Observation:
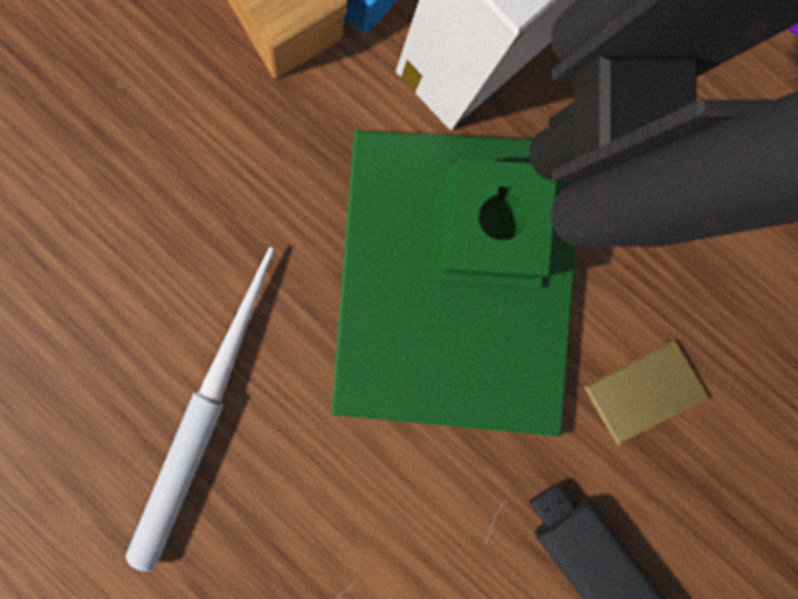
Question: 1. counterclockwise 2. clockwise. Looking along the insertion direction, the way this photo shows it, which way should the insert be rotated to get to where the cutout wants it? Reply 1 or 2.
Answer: 2
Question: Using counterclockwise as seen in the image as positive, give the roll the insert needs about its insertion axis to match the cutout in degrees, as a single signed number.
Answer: -5
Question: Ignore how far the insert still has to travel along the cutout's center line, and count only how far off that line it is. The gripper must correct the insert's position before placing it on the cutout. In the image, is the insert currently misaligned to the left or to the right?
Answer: To the right
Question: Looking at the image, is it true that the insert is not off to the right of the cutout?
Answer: No
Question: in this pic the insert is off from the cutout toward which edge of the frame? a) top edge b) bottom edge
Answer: a
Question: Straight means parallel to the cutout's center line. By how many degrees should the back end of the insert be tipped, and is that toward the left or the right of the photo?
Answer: 6°, toward the left.
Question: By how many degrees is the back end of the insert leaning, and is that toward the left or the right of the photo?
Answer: 6°, toward the right.
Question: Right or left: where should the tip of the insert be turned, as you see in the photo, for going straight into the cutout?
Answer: right
